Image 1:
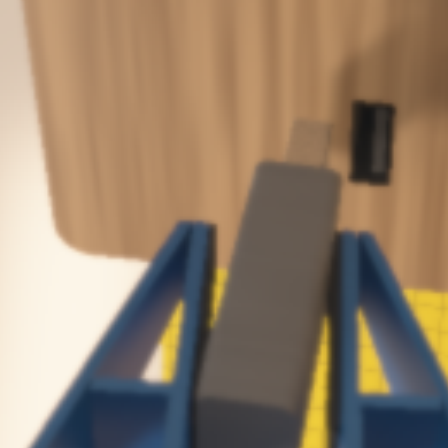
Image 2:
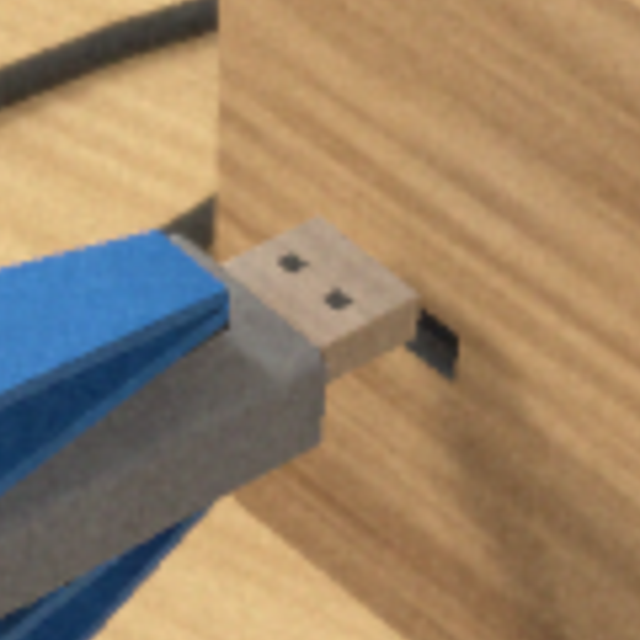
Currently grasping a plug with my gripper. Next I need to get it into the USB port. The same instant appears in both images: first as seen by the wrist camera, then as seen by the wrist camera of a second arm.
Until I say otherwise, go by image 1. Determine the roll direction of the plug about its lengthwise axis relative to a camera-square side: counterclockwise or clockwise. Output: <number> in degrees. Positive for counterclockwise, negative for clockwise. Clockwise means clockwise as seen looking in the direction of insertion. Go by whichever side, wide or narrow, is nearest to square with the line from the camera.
+6
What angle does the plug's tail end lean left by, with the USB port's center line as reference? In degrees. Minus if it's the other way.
0
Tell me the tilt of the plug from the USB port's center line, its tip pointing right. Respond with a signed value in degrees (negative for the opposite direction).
0
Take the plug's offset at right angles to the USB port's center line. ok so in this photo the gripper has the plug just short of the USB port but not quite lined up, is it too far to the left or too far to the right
too far to the left
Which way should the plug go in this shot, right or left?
It should go right.
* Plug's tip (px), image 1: (310, 159)
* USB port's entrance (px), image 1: (371, 144)
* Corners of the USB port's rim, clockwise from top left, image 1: (351, 99), (396, 103), (390, 187), (348, 183)
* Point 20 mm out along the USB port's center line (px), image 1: (351, 256)
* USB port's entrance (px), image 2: (403, 320)
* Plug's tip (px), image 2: (368, 275)
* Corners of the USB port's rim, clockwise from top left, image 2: (351, 255), (459, 334), (455, 385), (349, 306)
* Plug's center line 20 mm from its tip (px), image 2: (167, 379)
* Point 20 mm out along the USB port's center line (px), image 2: (208, 423)
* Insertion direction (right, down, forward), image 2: [0.76, -0.39, 0.51]
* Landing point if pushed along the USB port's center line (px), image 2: (409, 254)
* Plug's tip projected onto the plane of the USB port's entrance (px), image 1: (315, 137)
